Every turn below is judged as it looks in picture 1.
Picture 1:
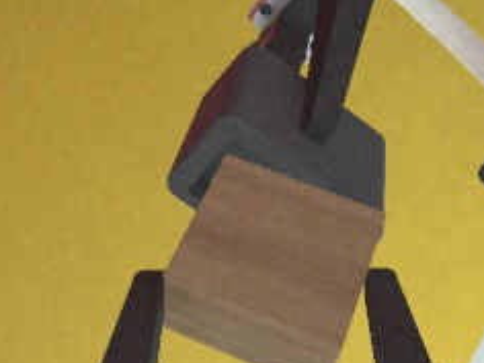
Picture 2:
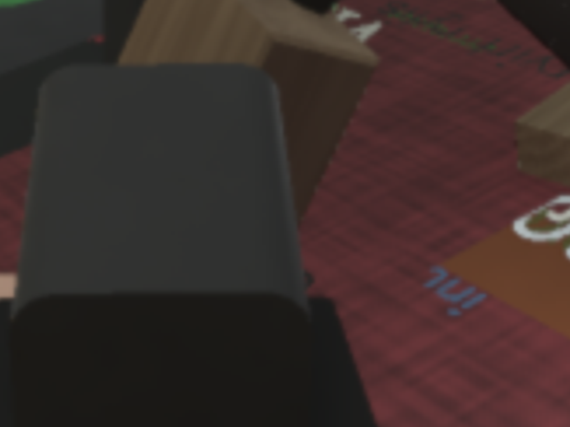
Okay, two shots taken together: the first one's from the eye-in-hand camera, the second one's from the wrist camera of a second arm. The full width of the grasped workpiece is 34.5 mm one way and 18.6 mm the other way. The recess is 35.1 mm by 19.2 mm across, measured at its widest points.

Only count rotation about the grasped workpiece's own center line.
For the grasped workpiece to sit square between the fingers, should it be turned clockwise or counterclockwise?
Counterclockwise

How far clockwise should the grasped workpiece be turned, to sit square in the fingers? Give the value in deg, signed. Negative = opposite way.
-7
